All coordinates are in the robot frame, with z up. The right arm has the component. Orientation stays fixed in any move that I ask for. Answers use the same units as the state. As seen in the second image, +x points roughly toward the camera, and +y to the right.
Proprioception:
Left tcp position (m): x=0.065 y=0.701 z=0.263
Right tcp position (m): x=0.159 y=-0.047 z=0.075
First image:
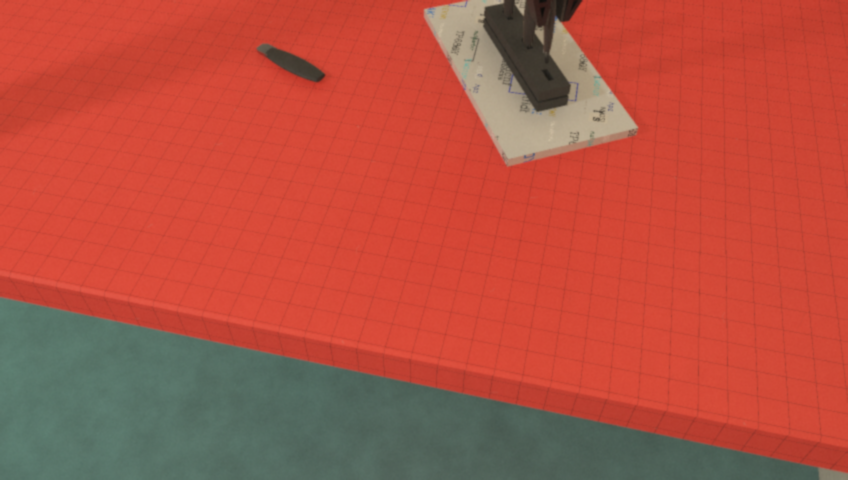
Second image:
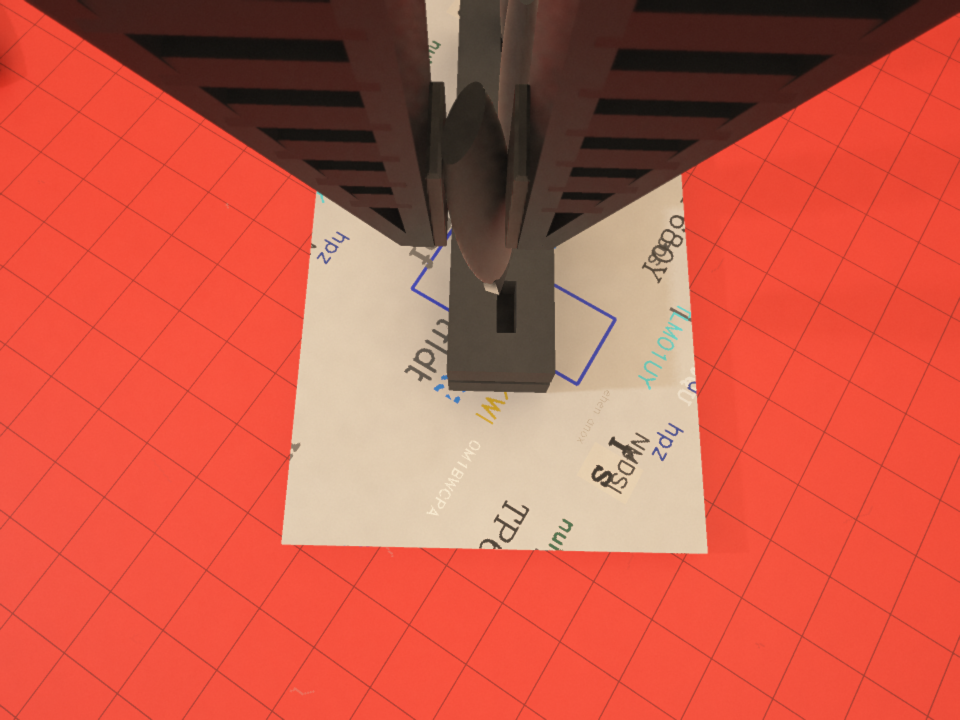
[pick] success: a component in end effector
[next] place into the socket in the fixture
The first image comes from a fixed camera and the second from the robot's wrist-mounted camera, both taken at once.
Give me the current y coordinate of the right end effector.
-0.047
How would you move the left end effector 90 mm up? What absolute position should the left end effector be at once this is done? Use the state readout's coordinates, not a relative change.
x=0.065 y=0.701 z=0.353
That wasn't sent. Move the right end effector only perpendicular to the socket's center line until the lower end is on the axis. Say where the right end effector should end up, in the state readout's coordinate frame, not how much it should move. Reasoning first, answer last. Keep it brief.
Now at x=0.159 y=-0.047 z=0.075
Move by x=0.003 y=0.001 z=0.000
x: 0.159 + 0.003 = 0.162
y: -0.047 + 0.001 = -0.046
z: 0.075 + 0.000 = 0.075
Final answer: x=0.162 y=-0.046 z=0.075
